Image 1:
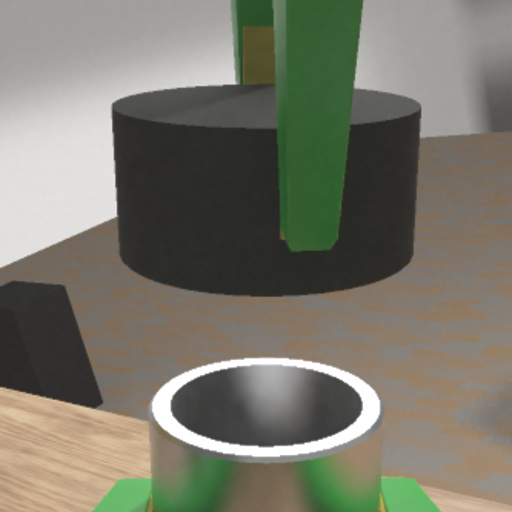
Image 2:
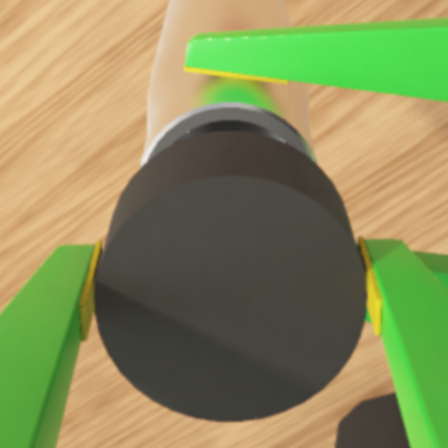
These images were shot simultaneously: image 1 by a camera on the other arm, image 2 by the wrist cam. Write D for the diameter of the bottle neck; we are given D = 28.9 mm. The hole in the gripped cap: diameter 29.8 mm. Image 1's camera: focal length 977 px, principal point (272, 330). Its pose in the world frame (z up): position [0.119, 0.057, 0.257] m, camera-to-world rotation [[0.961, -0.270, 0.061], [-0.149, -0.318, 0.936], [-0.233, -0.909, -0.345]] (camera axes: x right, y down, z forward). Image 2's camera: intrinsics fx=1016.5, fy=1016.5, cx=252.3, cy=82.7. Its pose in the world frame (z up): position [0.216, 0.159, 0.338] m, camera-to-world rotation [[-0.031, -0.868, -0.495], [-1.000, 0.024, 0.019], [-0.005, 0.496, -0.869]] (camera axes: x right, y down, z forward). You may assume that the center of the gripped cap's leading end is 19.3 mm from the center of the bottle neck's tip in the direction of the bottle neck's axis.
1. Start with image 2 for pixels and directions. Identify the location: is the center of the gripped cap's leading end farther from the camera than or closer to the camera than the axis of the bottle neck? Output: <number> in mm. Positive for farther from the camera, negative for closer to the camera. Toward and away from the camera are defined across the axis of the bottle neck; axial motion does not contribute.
0.0

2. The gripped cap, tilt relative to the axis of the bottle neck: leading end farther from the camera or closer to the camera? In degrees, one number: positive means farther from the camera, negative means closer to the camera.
0
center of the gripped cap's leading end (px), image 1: (266, 250)
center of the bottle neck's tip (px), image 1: (266, 401)
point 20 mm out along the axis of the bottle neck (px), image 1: (266, 244)
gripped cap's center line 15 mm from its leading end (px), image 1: (266, 118)
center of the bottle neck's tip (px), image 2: (229, 191)
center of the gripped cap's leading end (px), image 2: (230, 244)
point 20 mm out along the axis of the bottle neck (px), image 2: (230, 247)
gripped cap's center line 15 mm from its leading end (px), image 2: (231, 297)
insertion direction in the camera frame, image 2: [-0.03, -0.28, 0.96]
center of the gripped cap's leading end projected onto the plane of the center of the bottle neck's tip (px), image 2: (229, 191)
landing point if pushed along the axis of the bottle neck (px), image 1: (266, 401)
